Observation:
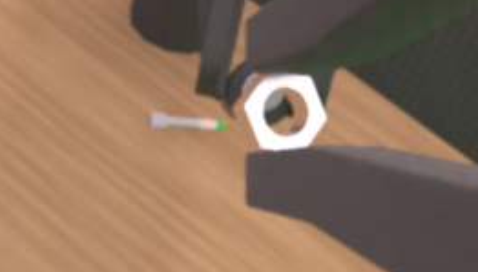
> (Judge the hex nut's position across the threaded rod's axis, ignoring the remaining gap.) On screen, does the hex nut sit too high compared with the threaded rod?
No

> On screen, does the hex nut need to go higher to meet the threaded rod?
Yes

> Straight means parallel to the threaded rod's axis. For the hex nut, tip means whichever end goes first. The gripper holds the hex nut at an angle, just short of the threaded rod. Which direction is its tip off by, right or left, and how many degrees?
Left, 19 degrees

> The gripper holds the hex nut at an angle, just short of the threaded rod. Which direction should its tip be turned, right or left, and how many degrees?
Right, 19 degrees
